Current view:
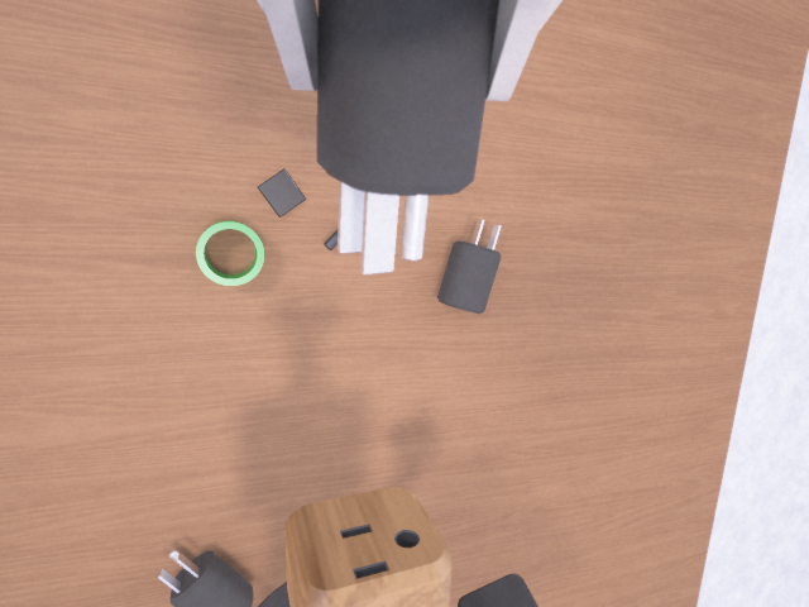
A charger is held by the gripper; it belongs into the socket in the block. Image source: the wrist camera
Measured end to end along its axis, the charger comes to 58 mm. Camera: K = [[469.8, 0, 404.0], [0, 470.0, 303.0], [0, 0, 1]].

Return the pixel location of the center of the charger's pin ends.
[386, 260]
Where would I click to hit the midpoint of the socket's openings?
[384, 544]
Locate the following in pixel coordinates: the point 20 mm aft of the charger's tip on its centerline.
[393, 162]
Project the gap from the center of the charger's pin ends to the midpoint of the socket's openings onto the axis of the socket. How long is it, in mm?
67.7 mm
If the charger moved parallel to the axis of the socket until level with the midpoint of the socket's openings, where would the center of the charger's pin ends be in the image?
[379, 535]
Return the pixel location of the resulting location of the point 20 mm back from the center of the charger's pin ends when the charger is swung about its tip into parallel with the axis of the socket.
[389, 160]
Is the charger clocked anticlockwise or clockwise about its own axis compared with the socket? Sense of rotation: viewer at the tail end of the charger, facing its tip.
anticlockwise
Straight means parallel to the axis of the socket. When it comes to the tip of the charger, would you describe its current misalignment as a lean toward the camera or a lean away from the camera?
Away
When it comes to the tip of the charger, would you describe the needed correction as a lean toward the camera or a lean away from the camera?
Toward
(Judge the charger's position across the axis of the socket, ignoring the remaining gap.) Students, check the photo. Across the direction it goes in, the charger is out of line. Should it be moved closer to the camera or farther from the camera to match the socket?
Closer
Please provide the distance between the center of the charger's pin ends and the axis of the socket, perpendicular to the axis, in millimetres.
3.2 mm
